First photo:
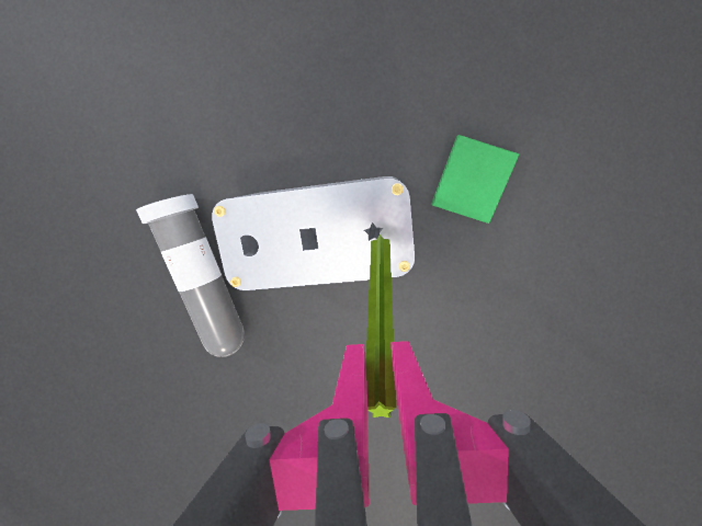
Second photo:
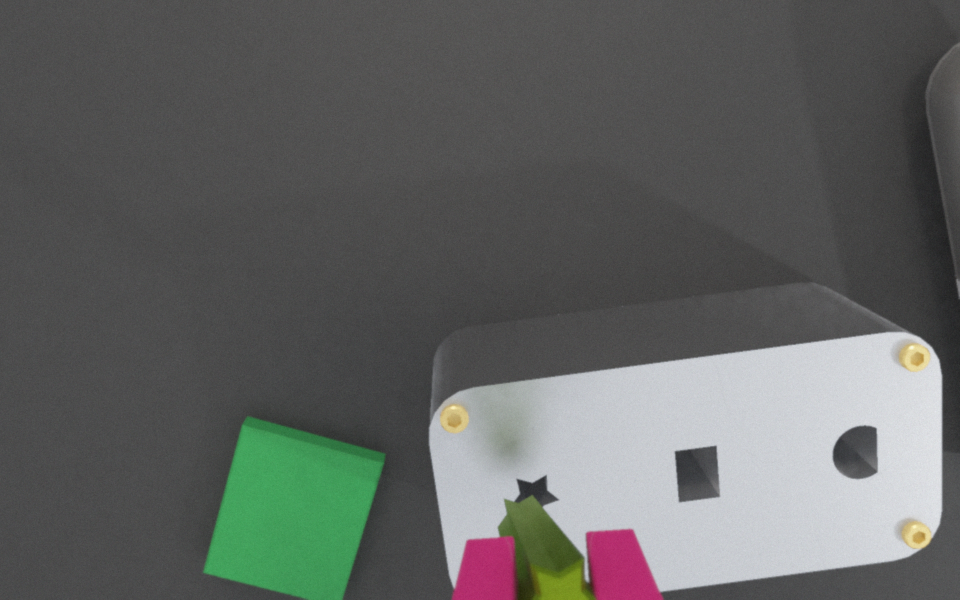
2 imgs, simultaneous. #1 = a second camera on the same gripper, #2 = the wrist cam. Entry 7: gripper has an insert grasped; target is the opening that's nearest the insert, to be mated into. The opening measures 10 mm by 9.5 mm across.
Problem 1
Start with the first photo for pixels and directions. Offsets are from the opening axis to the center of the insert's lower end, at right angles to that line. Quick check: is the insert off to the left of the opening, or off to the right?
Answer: It's off to the right.

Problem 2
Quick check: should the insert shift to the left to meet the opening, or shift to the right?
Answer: It should shift to the left.

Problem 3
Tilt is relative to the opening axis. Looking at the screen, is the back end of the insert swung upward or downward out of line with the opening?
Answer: downward

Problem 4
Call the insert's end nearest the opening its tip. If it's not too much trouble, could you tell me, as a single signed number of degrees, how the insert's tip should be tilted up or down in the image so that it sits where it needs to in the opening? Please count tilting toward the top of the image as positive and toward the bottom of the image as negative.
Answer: -22°

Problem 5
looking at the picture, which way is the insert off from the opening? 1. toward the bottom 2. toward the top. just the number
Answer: 1
